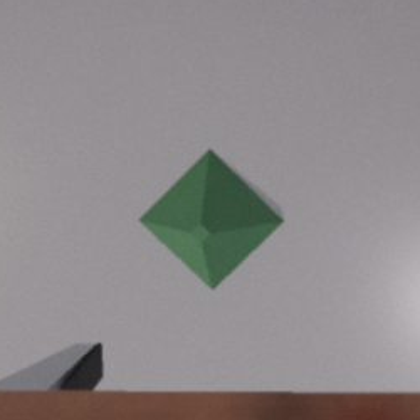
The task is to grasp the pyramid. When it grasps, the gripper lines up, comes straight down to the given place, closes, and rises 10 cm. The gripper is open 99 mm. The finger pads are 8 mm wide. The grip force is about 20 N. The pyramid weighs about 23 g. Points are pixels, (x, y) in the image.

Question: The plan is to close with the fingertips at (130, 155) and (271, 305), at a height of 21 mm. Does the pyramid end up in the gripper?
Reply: No.
